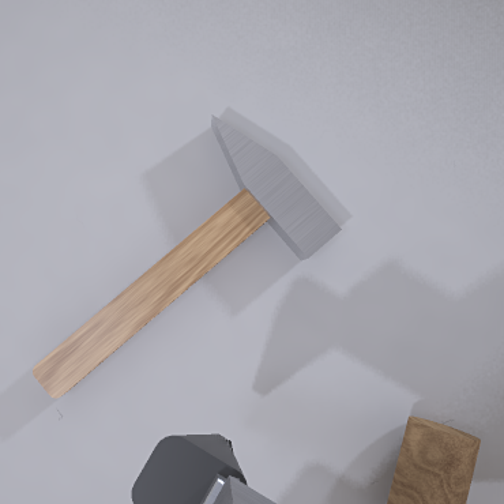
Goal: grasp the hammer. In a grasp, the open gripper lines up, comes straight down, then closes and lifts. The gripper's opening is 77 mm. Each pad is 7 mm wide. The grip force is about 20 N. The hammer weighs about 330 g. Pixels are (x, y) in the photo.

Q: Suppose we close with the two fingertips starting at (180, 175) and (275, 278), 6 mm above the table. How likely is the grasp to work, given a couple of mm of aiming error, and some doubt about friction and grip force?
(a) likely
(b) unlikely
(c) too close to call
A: a
